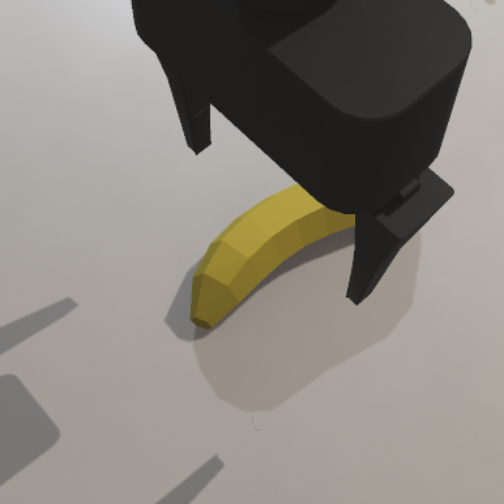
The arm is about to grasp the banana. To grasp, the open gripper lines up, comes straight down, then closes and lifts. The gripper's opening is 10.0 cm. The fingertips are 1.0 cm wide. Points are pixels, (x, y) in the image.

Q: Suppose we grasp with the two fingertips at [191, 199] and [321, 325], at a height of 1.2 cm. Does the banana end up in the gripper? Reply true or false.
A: true
